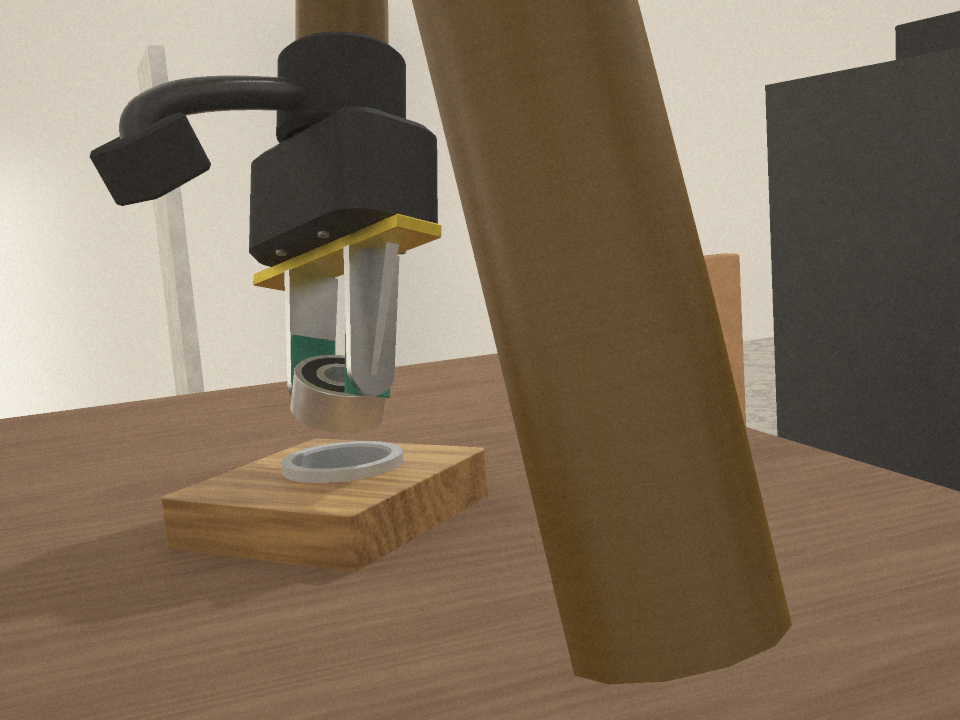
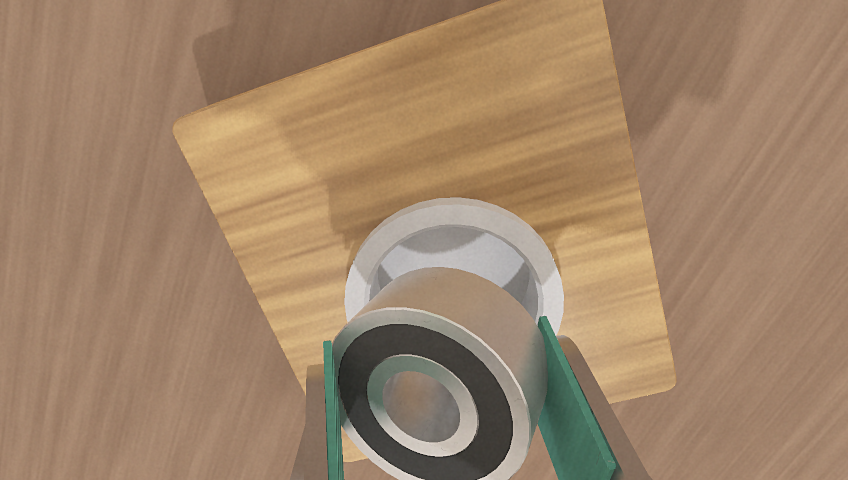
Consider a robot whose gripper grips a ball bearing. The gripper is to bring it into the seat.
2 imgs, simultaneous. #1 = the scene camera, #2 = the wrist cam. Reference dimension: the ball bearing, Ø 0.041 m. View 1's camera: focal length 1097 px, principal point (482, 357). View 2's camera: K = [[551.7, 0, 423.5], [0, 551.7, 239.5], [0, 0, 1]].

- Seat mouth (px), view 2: (453, 307)
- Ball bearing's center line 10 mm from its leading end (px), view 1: (340, 390)
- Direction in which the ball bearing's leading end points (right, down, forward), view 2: [0.39, -0.36, 0.85]
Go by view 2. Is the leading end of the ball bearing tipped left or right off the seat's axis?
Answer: Right
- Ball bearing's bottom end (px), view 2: (453, 355)
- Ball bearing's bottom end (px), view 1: (337, 410)
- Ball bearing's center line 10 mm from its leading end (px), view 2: (435, 383)
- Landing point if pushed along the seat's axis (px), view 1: (342, 455)
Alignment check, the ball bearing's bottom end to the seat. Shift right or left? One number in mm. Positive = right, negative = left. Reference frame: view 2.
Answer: 0.0
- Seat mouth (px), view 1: (342, 455)
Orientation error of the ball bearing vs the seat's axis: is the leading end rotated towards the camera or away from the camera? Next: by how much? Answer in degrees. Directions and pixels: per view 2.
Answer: 0°
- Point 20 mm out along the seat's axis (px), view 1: (337, 411)
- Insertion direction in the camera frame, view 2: [0.05, -0.39, 0.92]
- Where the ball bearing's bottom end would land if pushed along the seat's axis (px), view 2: (453, 307)
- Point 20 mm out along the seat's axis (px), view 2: (453, 355)
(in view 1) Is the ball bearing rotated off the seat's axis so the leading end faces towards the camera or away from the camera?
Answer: Away
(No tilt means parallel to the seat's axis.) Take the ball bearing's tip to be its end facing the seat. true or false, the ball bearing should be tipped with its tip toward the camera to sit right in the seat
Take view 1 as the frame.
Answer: true
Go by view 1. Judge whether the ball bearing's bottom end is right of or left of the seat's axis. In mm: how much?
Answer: 0.0 mm
